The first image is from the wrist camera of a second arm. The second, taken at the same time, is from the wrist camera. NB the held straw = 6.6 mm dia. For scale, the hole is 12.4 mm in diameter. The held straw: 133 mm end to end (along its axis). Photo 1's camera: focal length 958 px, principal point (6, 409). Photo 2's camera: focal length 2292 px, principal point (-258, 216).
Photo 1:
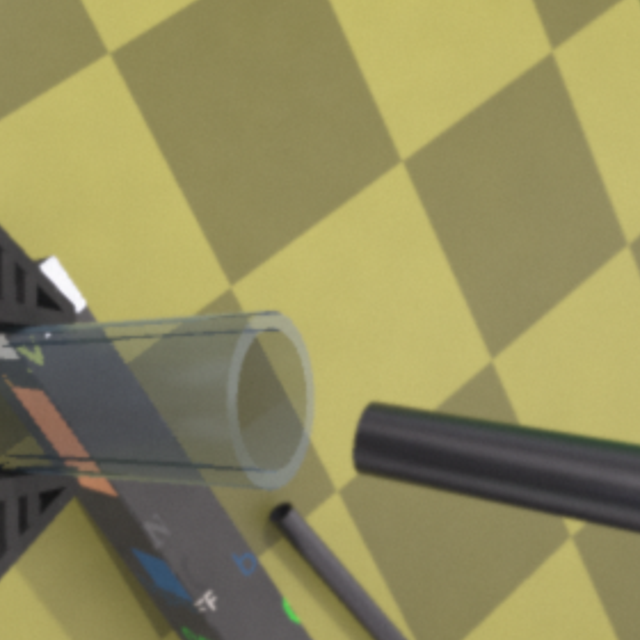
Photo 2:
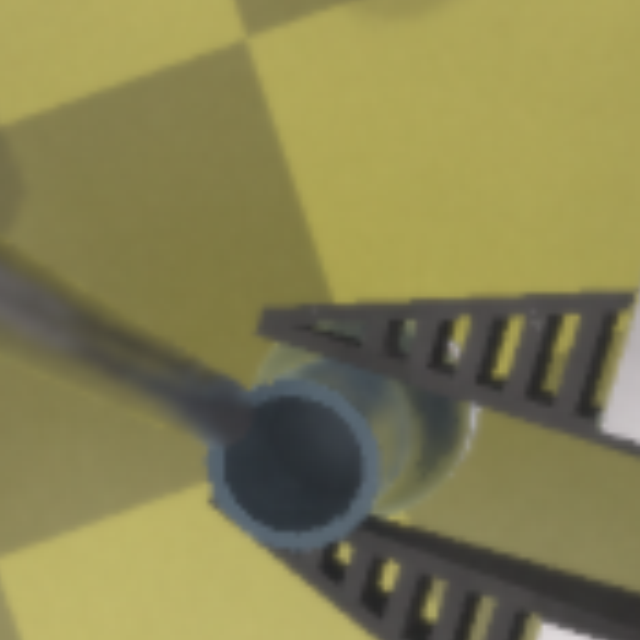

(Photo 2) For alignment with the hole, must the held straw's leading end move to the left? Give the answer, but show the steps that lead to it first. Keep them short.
Tip at (216, 411), hole at (292, 464)
Gap along the axis ≈ 5.2 mm
Pushed straight in, it lands at (225, 406)
Its miss has a component of 66.6 px to the left
Scale that way ≈ 11.25 px/mm
Offset = 66.6 / 11.25 = 5.9 mm
Final answer: No
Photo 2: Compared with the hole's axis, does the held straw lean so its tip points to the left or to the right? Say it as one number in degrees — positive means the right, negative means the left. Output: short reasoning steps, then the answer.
Tip at (216, 411)
50 mm back along its center line: (85, 343)
If it were straight, that would be at (96, 471)
The difference has a component of 13.4 px to the left
At about 14.45 px/mm, that's 13.4 / 14.45 = 0.9 mm
Its rear end leans asin(0.9 / 50) = 1° that way, so its tip points to the right
Final answer: +1
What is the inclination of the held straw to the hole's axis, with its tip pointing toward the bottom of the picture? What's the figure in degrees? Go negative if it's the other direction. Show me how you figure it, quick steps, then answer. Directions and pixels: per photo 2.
Tip at (216, 411)
50 mm back along its center line: (85, 343)
If it were straight, that would be at (96, 471)
The difference has a component of 125.8 px toward the top of the picture
At about 14.49 px/mm, that's 125.8 / 14.49 = 8.7 mm
Its rear end leans asin(8.7 / 50) = 10° that way, so its tip points toward the bottom of the picture
Final answer: +10
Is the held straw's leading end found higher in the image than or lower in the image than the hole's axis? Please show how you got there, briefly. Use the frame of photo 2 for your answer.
Tip at (216, 411), hole at (292, 464)
Gap along the axis ≈ 5.2 mm
Pushed straight in, it lands at (225, 406)
Its miss has a component of 55.9 px toward the top of the picture
Scale that way ≈ 10.98 px/mm
Offset = 55.9 / 10.98 = 5.1 mm
Final answer: Higher
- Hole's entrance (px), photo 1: (273, 400)
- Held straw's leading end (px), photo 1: (367, 437)
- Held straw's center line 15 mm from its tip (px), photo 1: (559, 473)
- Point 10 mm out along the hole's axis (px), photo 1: (390, 400)
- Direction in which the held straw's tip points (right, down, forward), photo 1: [-0.76, -0.17, 0.63]
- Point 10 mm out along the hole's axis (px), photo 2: (276, 476)
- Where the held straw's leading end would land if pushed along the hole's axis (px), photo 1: (311, 436)
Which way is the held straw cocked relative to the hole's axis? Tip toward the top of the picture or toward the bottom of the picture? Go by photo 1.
Up
